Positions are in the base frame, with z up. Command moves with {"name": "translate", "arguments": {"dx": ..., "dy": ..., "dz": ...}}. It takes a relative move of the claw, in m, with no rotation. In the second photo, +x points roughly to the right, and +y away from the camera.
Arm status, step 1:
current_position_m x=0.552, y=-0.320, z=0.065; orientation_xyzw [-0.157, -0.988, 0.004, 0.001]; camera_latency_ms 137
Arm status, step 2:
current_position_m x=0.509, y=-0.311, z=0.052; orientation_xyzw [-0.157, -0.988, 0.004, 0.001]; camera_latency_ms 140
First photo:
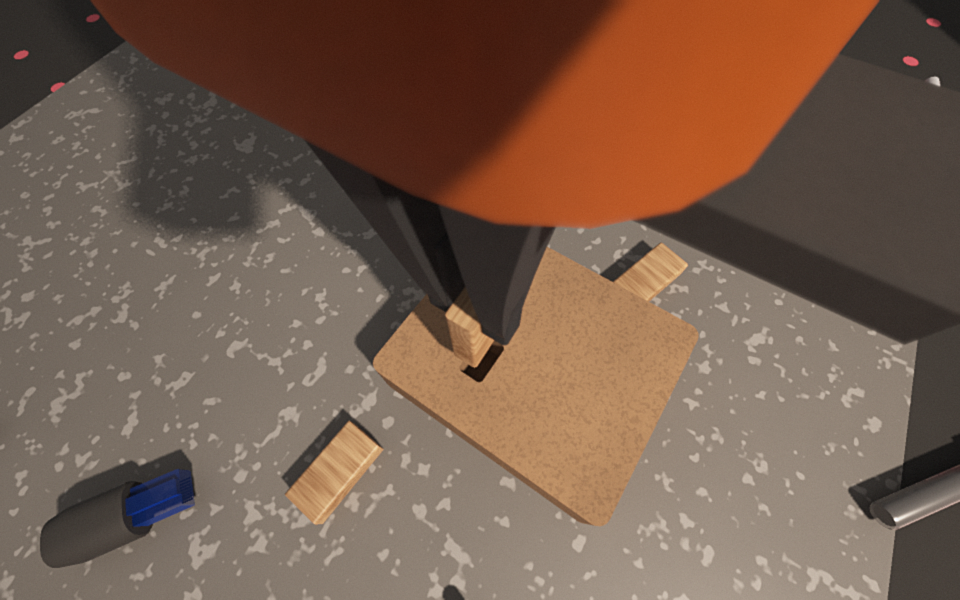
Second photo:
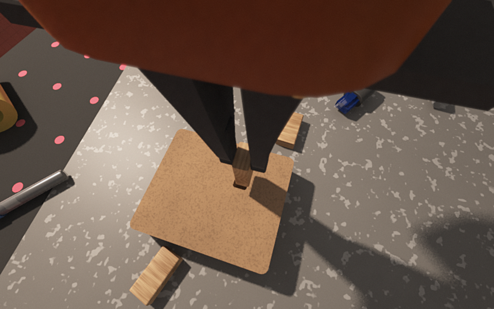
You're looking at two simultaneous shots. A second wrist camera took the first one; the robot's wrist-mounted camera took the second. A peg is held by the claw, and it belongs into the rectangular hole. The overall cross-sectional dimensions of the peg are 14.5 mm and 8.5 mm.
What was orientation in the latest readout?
[-0.157, -0.988, 0.004, 0.001]
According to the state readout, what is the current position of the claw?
x=0.509, y=-0.311, z=0.052
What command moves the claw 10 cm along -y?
{"name": "translate", "arguments": {"dx": 0.000, "dy": -0.100, "dz": 0.000}}
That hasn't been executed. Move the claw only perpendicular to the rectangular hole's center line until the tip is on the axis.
{"name": "translate", "arguments": {"dx": -0.002, "dy": 0.001, "dz": 0.000}}
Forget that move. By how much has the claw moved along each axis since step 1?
x=-0.043, y=0.009, z=-0.013
